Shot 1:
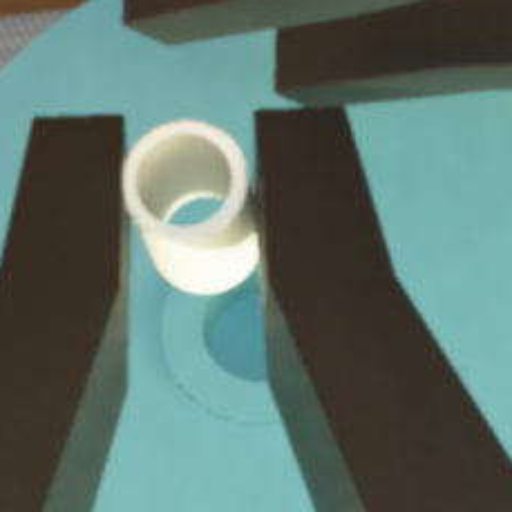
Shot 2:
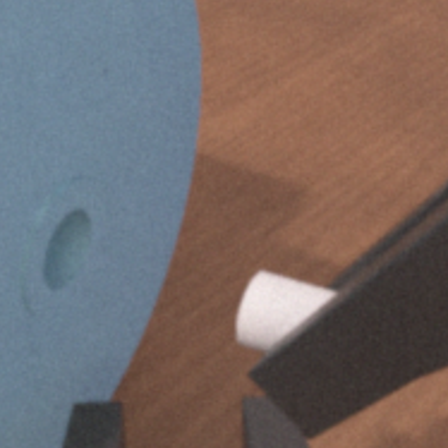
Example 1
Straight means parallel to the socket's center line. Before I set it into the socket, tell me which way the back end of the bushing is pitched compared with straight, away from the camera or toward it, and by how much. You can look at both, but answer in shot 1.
Toward the camera by 6°
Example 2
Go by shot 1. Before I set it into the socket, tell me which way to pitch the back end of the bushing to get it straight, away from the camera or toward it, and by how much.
Away from the camera by 6°
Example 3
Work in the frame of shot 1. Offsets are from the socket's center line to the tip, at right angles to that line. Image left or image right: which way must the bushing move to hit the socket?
Image right
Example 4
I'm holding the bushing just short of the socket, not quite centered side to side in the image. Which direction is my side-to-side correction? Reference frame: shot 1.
Rightward.
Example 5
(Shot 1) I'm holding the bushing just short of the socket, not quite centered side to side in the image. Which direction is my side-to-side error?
Leftward.
